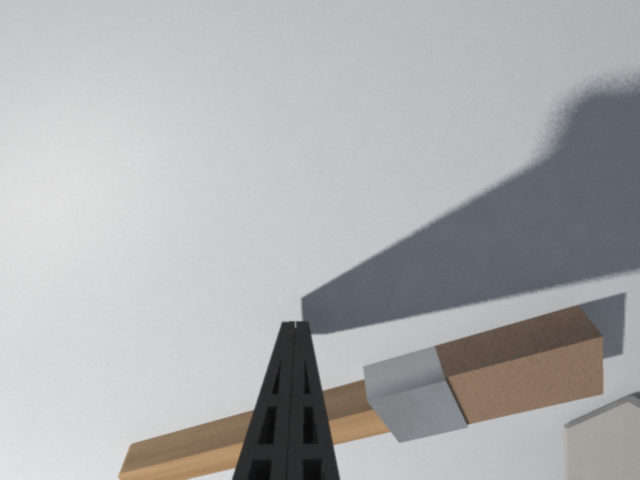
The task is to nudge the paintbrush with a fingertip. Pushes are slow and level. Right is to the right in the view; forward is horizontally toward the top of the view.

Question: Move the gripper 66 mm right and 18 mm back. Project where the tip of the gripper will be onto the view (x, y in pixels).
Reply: (496, 371)

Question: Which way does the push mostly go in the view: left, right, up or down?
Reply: right

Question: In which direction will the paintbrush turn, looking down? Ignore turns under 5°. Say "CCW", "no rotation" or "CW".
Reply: CW

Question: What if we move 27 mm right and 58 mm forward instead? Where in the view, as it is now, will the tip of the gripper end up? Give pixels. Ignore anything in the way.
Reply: (413, 159)
